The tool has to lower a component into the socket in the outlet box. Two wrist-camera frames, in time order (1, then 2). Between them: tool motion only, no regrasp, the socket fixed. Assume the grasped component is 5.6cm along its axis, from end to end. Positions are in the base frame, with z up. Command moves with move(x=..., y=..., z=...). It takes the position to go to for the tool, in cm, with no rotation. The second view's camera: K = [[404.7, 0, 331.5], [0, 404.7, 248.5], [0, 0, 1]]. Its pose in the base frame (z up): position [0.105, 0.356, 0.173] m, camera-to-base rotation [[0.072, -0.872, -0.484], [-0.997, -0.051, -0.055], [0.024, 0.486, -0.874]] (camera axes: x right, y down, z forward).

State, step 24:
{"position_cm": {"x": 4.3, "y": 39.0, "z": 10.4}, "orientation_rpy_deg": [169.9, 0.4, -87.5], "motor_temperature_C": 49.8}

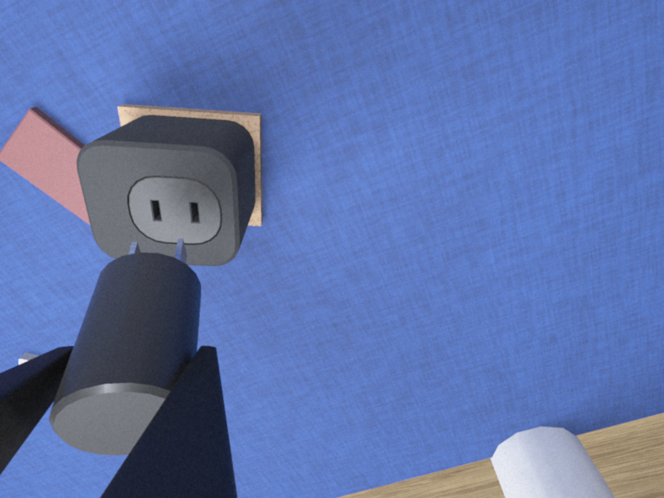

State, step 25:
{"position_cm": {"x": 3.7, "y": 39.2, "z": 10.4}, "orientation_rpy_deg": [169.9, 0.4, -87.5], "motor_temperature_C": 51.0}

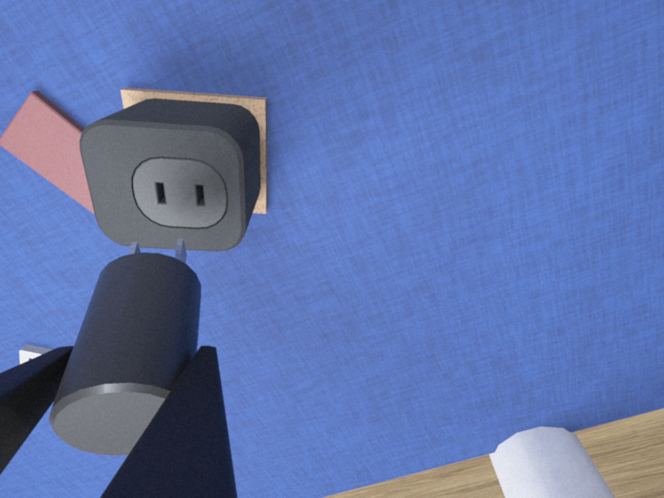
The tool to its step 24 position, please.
move(x=4.3, y=39.0, z=10.4)

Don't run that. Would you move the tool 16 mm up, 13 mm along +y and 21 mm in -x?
move(x=1.6, y=40.5, z=12.0)

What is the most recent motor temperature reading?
51.0 C
